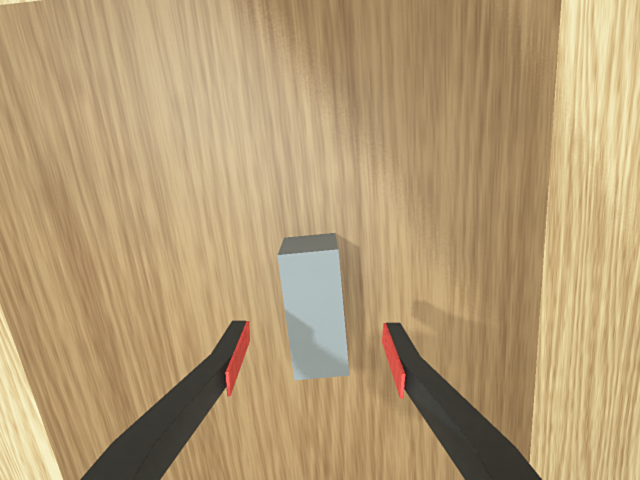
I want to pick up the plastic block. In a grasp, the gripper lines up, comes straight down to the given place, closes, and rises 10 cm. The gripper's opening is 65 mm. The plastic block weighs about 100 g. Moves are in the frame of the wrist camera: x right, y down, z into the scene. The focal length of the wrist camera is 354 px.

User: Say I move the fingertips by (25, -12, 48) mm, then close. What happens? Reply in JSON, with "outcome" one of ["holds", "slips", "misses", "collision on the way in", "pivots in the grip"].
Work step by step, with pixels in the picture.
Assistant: Open fingertips: (304, 291) and (408, 293)
Their height above the table: 24 mm
Way in: a finger hits the plastic block at (301, 310).
Answer: {"outcome": "collision on the way in"}
